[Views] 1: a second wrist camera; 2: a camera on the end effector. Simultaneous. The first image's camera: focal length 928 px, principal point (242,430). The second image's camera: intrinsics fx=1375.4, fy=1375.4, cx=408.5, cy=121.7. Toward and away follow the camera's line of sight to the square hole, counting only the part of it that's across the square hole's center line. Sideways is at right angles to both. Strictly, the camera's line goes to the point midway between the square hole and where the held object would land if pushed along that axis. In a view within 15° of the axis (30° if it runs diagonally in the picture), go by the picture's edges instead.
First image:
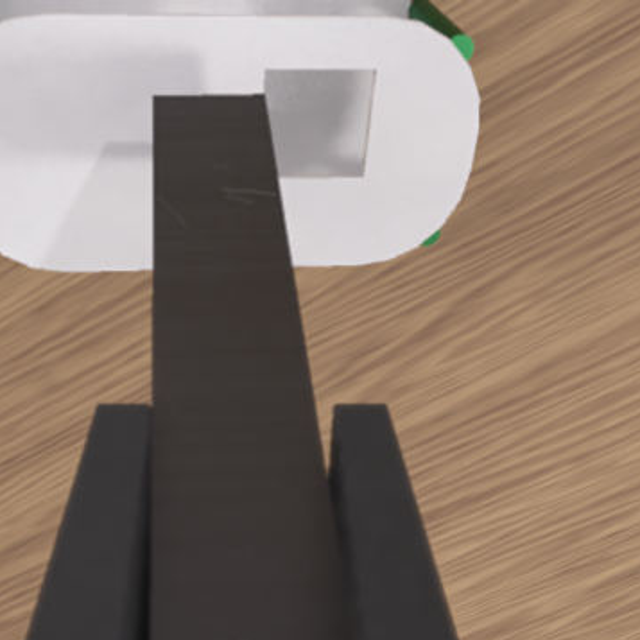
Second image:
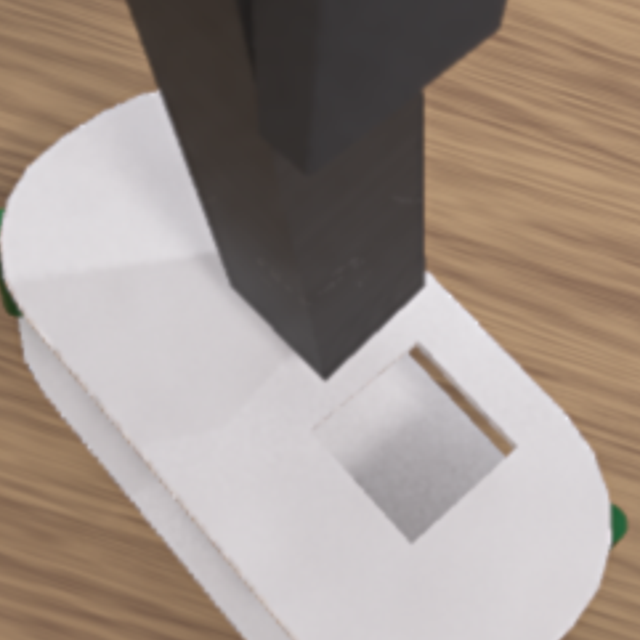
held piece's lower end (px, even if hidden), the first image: (209,143)
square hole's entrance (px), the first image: (316,125)
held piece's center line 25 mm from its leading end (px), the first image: (216,235)
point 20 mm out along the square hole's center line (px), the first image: (338,170)
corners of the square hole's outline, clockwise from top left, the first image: (264,68), (376,69), (363,177), (259,178)
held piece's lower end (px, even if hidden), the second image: (328,289)
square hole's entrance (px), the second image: (414,438)
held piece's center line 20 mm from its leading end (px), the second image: (316,227)
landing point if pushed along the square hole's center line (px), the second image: (321,323)
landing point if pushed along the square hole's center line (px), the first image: (203,119)
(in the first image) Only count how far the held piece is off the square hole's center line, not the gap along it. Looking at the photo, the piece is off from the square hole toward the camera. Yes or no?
Yes
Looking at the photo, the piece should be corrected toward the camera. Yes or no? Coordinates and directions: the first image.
No
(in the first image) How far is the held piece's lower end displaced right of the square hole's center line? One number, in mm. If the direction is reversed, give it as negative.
-17.6
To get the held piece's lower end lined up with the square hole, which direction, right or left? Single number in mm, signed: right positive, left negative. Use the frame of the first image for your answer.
17.6
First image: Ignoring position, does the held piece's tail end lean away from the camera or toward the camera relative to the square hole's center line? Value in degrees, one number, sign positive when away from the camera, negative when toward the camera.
8
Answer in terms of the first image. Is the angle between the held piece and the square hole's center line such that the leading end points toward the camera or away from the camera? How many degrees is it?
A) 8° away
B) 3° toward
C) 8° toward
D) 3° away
C
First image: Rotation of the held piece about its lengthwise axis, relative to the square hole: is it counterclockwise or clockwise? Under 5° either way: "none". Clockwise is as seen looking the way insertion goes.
none
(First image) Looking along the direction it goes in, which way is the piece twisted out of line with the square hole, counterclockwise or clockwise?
It's twisted 2° counterclockwise out of line.
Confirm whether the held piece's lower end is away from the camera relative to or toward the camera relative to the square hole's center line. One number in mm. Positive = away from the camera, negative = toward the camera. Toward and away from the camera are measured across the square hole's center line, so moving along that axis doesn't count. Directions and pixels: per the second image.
11.3
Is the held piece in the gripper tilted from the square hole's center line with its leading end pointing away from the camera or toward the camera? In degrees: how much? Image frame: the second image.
away, 7°
